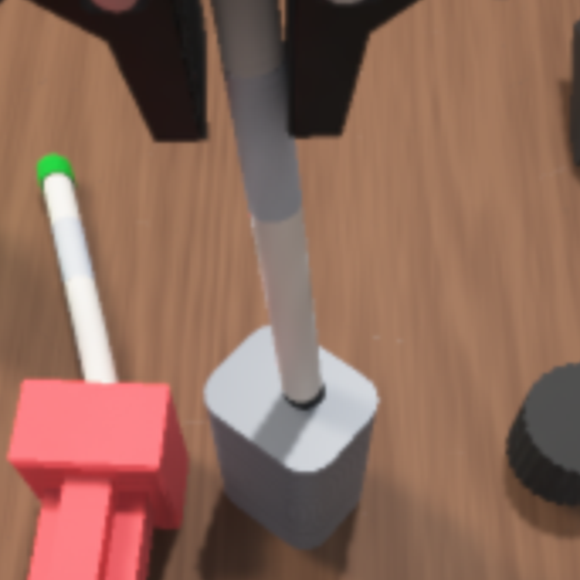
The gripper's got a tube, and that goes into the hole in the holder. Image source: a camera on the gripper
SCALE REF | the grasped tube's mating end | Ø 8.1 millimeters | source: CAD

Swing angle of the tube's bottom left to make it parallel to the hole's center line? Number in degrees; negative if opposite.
+6
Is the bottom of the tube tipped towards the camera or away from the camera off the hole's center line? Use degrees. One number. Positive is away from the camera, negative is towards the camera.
-6
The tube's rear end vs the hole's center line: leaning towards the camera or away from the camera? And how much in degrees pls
Away, 6 deg
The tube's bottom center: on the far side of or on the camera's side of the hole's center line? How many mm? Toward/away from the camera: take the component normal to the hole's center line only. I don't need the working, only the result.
Camera's side, 0.5 mm
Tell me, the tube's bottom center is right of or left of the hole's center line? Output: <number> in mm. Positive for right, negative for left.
-0.5
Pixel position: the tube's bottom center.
x=302, y=387
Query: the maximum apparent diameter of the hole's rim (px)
43 px
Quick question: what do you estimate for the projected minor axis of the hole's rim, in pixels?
37 px
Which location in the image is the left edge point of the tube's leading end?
x=284, y=388
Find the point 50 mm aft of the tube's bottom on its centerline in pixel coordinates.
x=267, y=154
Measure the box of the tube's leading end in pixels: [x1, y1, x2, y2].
[284, 372, 320, 401]
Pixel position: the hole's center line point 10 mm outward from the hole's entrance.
x=304, y=361
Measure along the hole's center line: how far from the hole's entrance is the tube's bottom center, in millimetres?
2.1 mm
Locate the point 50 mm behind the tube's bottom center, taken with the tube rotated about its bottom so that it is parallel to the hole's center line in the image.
x=303, y=180
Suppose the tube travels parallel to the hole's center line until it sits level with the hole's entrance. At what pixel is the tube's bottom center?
x=302, y=393
